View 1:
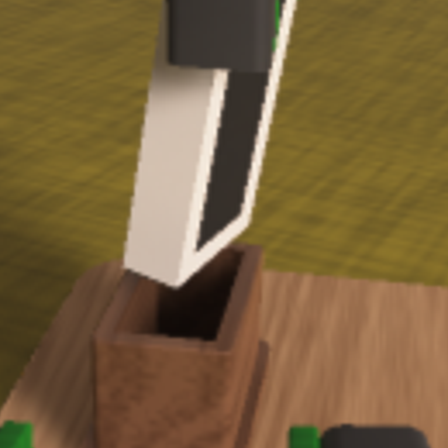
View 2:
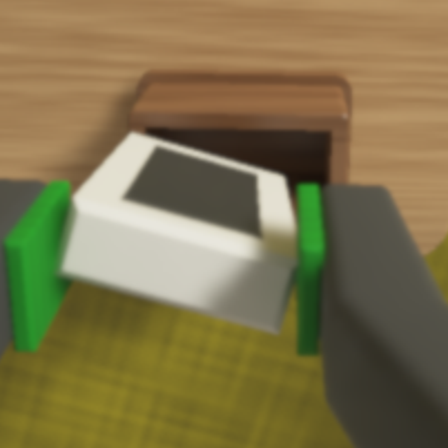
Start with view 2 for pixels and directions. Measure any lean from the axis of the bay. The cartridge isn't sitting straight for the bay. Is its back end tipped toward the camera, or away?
Toward

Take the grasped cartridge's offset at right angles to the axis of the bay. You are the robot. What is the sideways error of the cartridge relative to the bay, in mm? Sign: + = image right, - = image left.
-6.1 mm

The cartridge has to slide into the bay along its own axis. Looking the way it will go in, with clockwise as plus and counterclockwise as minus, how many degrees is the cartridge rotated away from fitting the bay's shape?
+16.3°

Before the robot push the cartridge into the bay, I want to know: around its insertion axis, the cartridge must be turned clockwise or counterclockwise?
Counterclockwise

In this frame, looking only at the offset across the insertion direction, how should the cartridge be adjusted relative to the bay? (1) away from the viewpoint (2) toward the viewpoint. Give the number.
2

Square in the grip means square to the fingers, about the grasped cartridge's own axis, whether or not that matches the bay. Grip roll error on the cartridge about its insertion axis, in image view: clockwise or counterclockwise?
clockwise

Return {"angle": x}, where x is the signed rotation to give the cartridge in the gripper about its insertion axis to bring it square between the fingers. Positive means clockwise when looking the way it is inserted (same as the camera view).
{"angle": -16.1}
